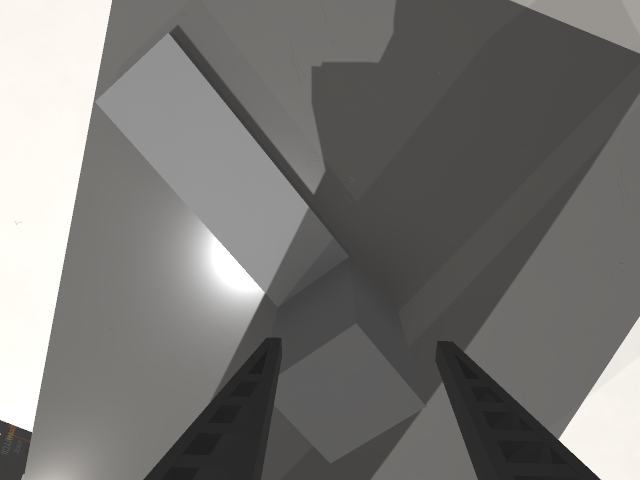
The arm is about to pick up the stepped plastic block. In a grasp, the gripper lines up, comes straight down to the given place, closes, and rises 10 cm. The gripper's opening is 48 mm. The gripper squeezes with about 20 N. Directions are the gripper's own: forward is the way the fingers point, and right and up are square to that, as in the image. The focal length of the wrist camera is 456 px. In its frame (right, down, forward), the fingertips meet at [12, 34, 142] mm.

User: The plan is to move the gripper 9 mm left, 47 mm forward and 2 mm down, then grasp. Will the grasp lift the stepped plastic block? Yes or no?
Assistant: No
